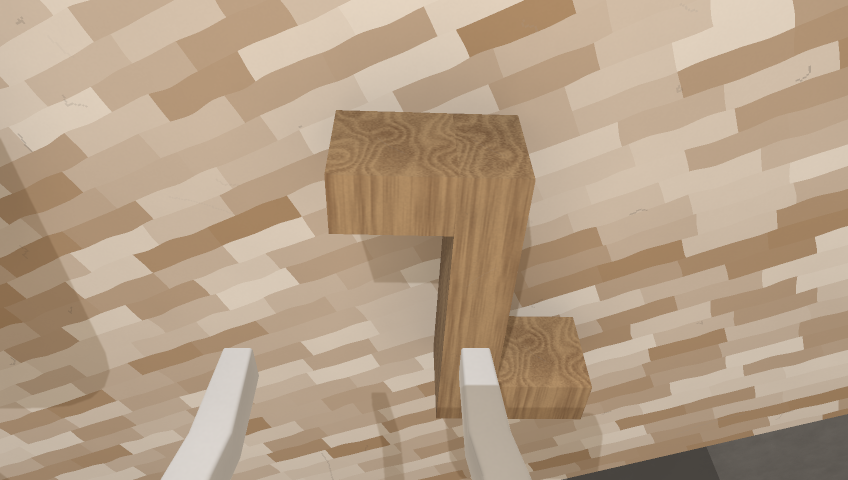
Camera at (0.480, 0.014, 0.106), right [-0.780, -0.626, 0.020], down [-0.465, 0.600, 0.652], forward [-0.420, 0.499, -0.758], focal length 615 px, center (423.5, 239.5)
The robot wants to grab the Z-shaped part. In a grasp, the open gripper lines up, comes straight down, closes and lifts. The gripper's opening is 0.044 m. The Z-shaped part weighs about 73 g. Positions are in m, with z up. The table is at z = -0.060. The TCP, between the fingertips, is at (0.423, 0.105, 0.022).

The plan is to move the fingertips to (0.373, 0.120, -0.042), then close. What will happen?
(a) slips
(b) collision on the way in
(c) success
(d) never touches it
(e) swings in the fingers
c

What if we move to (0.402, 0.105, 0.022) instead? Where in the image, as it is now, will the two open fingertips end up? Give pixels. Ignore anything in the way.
(337, 397) and (528, 397)

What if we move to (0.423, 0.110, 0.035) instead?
(232, 427) and (450, 426)

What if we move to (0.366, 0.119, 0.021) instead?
(423, 467) and (586, 466)

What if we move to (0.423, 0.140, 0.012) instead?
(195, 401) and (368, 400)

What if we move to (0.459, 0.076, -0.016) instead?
(205, 87) and (411, 89)

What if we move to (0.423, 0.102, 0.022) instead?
(262, 356) and (468, 356)
